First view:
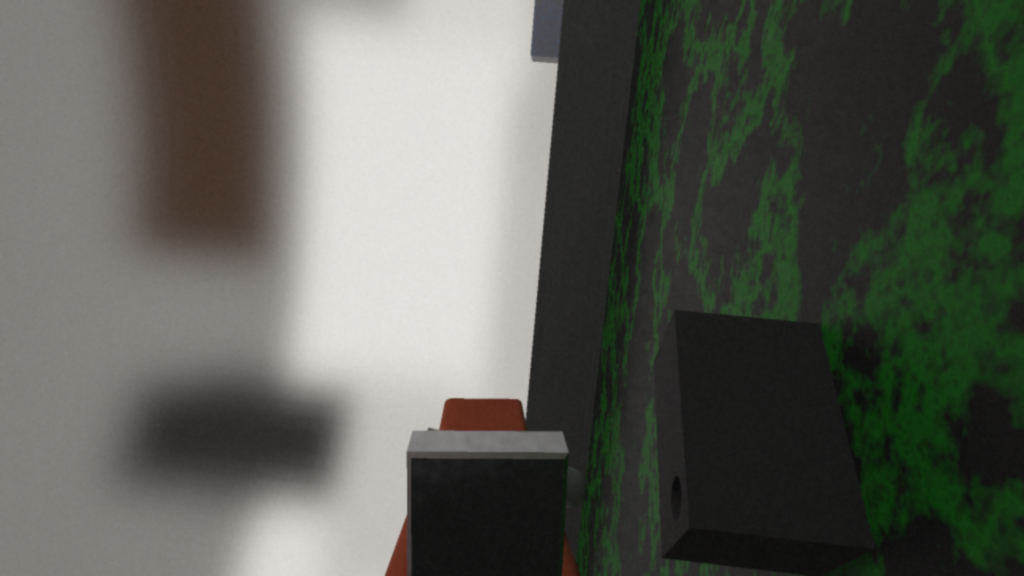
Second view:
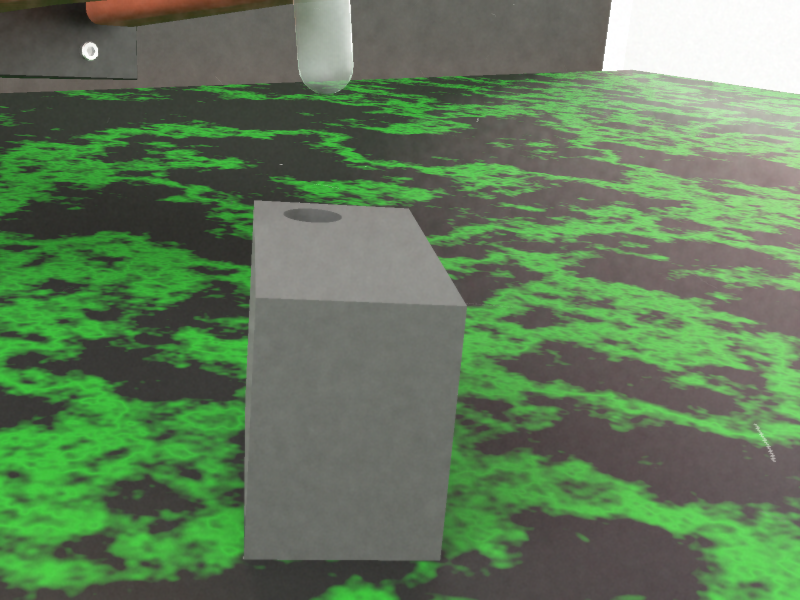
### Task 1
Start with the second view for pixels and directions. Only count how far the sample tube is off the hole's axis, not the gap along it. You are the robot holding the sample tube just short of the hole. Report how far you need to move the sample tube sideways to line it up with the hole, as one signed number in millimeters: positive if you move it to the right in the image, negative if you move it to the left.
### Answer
-1.5 mm

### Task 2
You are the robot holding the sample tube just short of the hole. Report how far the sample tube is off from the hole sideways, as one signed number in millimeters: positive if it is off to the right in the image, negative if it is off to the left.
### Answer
+1.5 mm

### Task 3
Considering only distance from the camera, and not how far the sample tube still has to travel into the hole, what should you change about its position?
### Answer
Move it closer to the camera

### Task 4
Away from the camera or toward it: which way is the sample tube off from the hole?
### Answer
away

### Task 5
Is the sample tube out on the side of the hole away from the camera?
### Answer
Yes

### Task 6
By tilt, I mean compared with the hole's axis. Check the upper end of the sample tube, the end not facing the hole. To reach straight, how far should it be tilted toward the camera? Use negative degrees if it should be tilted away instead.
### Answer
-6°

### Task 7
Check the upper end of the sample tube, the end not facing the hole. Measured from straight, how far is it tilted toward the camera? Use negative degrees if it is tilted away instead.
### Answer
6°

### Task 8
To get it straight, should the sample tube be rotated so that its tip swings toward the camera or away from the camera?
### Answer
Toward the camera

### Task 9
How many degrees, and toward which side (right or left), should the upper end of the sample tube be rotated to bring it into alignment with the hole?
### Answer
7° to the right

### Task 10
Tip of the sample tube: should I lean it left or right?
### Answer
Left.
